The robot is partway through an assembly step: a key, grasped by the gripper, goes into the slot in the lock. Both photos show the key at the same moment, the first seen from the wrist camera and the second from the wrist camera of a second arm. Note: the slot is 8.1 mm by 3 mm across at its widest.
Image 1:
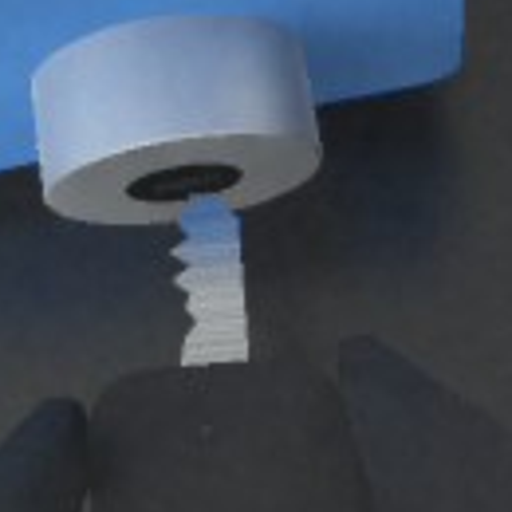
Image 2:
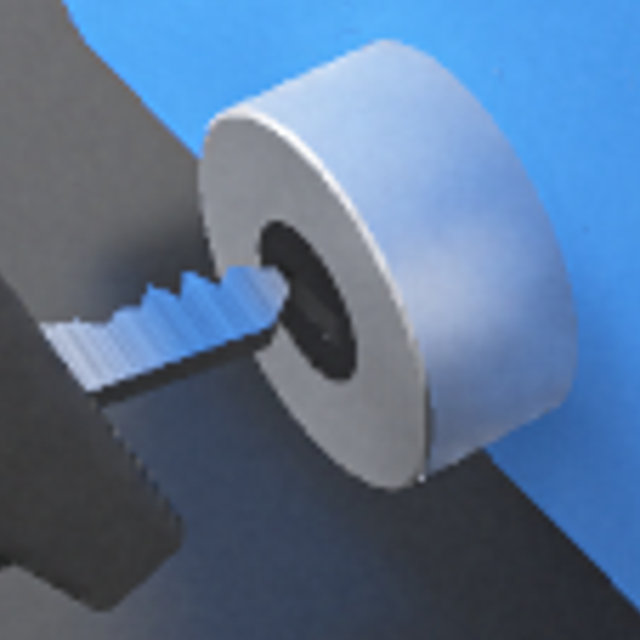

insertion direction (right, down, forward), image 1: [-0.15, -0.96, 0.25]
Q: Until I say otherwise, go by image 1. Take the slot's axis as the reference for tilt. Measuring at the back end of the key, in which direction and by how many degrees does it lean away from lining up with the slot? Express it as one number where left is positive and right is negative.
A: +5°
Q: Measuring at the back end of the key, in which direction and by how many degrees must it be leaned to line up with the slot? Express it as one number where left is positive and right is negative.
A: -5°
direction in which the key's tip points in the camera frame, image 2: [0.87, -0.28, 0.41]
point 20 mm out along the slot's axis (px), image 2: [80, 414]
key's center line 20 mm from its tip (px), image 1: [214, 380]
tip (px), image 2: [281, 290]
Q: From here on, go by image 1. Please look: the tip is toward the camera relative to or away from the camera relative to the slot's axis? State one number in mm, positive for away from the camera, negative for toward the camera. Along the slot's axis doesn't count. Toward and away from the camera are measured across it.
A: -6
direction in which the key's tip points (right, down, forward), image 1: [-0.07, -0.95, 0.32]
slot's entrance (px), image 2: [307, 301]
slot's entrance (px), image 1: [184, 183]
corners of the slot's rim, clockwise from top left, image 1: [146, 186], [217, 172], [221, 180], [152, 193]
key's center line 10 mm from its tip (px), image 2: [161, 332]
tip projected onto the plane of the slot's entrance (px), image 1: [196, 166]
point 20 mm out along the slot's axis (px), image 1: [211, 357]
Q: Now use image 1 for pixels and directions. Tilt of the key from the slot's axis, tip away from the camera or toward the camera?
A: away
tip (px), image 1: [201, 198]
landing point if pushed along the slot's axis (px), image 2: [323, 269]
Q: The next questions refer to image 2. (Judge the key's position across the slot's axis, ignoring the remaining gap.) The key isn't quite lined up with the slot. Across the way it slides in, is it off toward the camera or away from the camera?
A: toward
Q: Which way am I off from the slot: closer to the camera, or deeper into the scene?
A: Closer to the camera.
